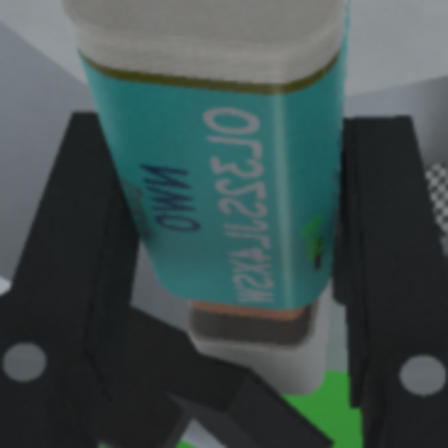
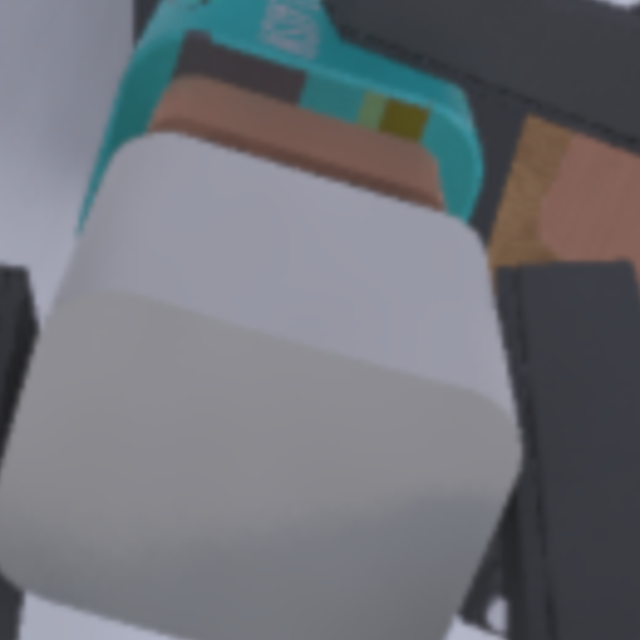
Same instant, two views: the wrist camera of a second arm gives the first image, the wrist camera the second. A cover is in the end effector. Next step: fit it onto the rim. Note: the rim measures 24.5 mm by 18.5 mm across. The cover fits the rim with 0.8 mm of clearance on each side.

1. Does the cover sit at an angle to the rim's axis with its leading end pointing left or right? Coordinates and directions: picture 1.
left
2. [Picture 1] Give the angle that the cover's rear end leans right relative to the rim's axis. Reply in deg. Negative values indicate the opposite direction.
3.4
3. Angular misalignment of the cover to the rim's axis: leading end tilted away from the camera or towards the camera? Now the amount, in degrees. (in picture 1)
away, 1.6°
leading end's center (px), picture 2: (269, 308)
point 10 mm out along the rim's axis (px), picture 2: (264, 308)
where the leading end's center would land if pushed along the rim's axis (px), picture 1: (254, 251)
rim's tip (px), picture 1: (254, 249)
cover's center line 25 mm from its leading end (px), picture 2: (249, 487)
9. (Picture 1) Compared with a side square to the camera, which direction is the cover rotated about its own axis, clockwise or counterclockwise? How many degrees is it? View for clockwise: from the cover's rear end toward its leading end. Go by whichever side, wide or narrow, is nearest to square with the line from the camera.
counterclockwise, 21.1°
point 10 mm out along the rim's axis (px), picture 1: (257, 273)
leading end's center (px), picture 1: (257, 274)
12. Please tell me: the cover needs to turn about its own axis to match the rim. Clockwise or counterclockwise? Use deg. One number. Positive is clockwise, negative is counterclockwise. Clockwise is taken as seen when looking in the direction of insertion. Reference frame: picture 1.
0.0
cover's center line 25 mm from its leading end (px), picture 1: (271, 326)
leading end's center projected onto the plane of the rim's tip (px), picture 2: (274, 262)
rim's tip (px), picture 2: (270, 261)
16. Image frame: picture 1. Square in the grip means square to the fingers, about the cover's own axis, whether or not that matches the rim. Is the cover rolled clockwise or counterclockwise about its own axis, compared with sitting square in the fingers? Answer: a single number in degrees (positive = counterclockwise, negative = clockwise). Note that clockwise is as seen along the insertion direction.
-18.5
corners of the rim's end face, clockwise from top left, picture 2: (153, 107), (456, 200), (383, 405), (89, 317)
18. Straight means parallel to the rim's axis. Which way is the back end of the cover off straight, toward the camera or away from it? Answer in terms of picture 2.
Away from the camera, by 3.7°.
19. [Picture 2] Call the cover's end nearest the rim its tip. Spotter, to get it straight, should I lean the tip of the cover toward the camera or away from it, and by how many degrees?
Away from the camera, 3.7°
